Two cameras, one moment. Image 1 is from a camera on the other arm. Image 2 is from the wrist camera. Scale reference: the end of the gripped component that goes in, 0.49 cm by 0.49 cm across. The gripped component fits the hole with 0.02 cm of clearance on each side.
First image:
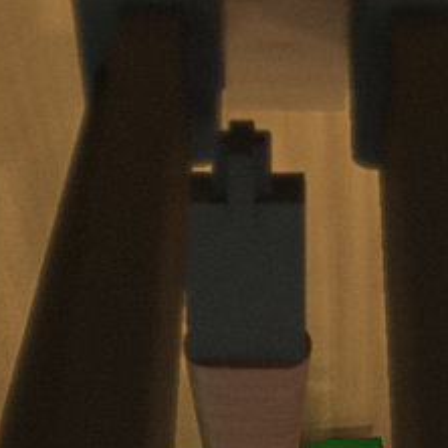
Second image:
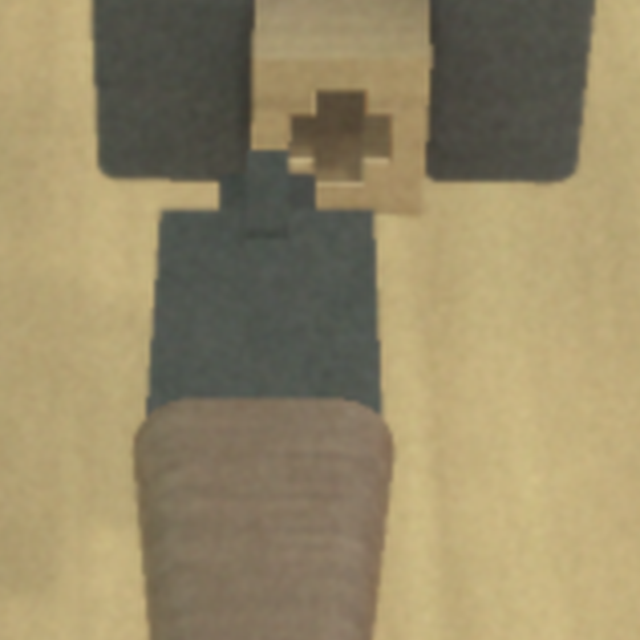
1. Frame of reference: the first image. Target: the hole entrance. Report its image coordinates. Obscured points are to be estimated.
(286, 71)
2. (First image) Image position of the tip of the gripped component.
(240, 137)
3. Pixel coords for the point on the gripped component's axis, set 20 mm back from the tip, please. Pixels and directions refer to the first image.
(246, 308)
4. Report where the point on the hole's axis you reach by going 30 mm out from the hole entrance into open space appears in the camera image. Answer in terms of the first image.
(283, 321)
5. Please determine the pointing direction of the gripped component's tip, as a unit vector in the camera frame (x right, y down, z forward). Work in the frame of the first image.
[-0.04, -0.84, -0.54]
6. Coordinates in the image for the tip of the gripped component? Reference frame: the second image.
(267, 190)
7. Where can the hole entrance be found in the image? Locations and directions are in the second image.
(339, 138)
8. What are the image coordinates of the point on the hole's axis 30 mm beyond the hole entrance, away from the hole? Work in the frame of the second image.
(336, 473)
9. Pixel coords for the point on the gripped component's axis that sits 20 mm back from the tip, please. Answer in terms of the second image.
(264, 399)
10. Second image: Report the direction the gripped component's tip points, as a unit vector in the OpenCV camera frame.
[0.06, -0.66, 0.74]
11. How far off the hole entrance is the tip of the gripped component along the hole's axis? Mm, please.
6.5 mm
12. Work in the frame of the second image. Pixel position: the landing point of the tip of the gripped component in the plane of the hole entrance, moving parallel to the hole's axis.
(269, 125)
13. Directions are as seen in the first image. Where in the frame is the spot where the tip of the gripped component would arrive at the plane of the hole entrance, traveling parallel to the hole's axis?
(240, 77)
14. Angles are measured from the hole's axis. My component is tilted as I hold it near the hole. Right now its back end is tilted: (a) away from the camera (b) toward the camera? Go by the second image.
b
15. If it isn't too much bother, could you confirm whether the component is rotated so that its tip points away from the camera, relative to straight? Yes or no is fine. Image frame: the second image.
Yes
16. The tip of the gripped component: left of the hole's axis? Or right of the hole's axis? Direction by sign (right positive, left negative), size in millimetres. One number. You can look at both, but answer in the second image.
-3.7
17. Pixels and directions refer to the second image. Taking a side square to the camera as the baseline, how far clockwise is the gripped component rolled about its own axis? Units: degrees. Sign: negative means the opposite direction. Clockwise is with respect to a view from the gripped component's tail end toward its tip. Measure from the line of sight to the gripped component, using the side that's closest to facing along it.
0
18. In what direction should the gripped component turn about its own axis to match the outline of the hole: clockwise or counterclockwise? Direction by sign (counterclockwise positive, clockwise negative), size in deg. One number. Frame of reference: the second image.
0
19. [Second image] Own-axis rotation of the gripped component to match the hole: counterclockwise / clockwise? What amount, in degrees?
0°
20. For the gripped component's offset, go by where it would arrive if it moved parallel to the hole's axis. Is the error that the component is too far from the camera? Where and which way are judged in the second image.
No
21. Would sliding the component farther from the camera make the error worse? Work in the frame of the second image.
No
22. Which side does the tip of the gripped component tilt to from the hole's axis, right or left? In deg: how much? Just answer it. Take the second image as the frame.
left, 1°
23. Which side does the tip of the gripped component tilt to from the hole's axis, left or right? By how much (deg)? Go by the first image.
left, 1°
